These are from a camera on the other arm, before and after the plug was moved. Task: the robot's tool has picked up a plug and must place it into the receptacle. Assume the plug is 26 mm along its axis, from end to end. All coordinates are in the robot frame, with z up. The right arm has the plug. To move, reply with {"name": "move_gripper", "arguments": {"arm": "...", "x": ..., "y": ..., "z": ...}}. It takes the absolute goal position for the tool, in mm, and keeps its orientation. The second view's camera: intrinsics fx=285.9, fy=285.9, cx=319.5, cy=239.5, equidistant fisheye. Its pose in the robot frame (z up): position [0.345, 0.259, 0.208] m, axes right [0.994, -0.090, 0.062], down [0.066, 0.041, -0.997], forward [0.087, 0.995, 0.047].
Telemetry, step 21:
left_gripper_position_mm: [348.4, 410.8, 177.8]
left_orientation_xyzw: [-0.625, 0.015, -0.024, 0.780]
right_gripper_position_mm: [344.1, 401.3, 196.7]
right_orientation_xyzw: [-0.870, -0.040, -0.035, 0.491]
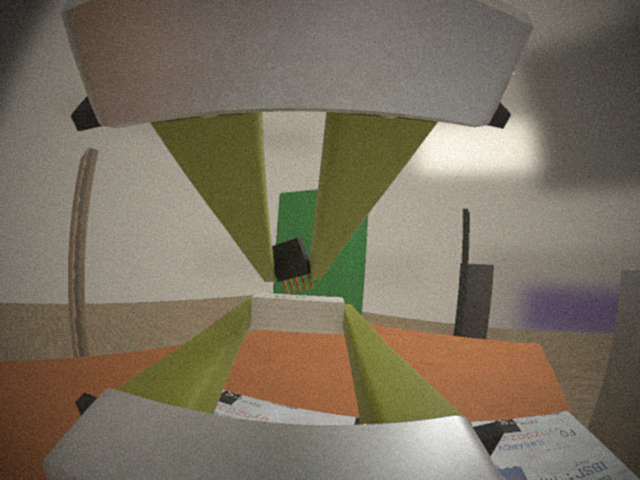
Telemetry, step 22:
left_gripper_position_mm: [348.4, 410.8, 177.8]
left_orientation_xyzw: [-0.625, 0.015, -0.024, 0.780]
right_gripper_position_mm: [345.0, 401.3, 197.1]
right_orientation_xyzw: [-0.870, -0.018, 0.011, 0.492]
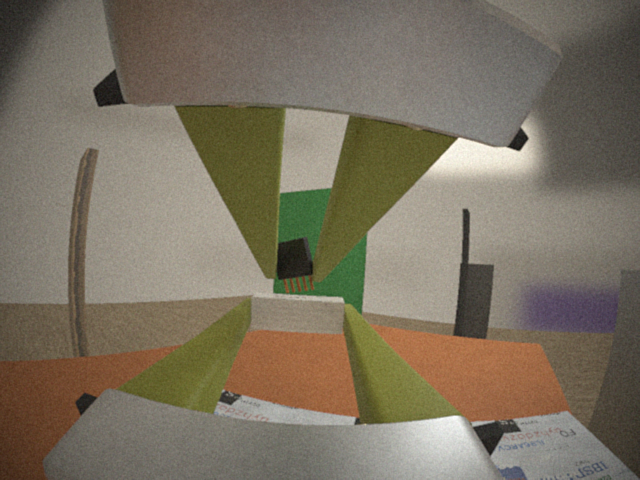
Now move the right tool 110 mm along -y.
{"name": "move_gripper", "arguments": {"arm": "right", "x": 345.0, "y": 291.3, "z": 197.1}}
